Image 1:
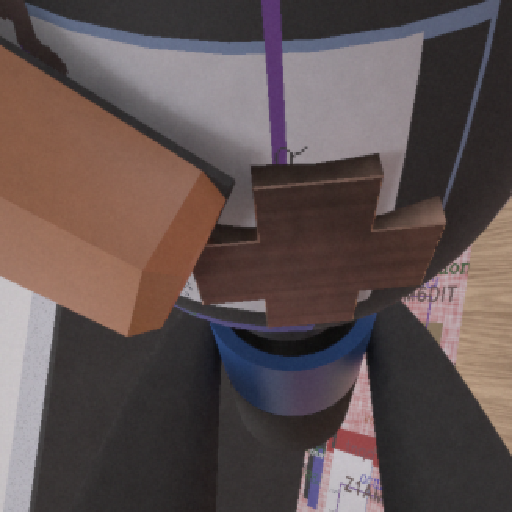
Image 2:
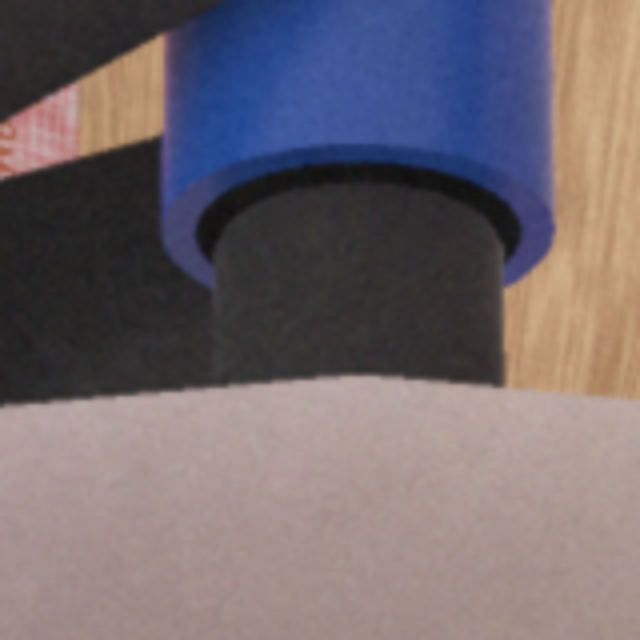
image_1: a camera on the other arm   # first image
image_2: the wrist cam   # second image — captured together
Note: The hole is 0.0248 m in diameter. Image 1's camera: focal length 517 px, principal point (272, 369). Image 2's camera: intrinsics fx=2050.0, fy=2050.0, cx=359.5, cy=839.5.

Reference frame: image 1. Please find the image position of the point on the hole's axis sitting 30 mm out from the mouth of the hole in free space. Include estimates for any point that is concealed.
(289, 156)
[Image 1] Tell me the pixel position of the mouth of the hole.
(291, 290)
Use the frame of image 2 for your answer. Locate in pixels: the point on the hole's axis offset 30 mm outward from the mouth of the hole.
(358, 623)
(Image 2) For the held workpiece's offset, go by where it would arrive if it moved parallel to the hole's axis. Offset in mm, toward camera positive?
0.8 mm
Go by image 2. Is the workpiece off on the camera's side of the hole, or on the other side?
the camera's side
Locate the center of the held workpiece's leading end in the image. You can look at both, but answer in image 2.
(359, 246)
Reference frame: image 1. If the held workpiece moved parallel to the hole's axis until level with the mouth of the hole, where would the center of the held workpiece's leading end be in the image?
(287, 289)
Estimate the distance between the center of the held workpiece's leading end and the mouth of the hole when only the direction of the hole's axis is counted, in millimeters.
1.0 mm
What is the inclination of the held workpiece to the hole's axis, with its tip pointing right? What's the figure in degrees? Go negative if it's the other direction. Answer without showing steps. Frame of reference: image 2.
0
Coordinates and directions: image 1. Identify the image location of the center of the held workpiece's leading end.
(287, 285)
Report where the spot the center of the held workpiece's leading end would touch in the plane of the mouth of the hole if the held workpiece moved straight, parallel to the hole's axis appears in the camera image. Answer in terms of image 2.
(359, 233)
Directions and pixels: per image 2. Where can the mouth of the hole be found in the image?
(358, 238)
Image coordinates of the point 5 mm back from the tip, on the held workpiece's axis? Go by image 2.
(359, 309)
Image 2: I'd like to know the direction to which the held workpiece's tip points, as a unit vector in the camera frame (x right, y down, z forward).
[0.00, -0.99, 0.15]
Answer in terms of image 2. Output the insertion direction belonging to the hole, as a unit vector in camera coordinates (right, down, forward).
[0.00, -0.99, 0.15]
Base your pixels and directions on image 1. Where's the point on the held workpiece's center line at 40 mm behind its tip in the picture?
(280, 67)
